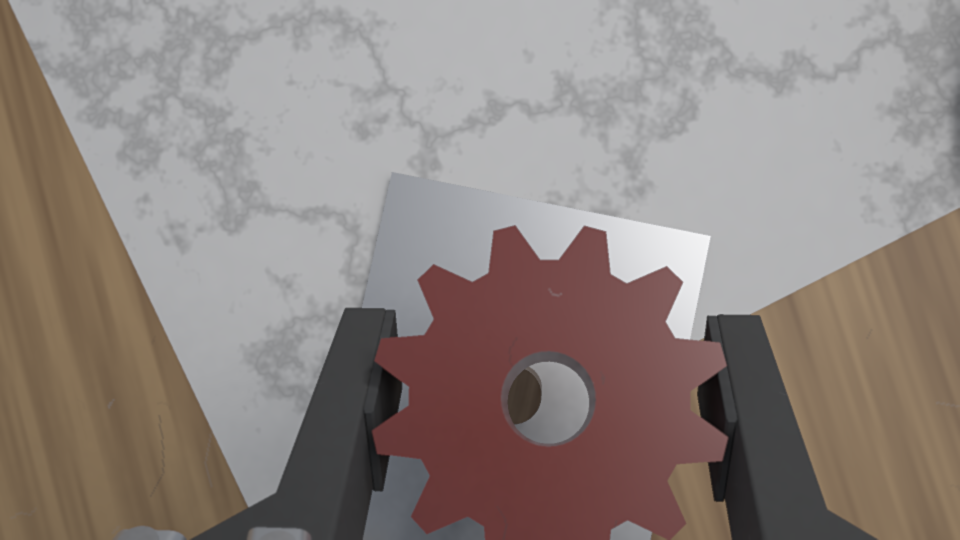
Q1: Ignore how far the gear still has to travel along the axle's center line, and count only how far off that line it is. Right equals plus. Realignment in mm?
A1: -6 mm
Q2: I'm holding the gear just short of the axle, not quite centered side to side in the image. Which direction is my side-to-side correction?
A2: Leftward.
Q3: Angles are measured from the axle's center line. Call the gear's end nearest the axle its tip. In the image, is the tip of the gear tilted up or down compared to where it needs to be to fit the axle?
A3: down
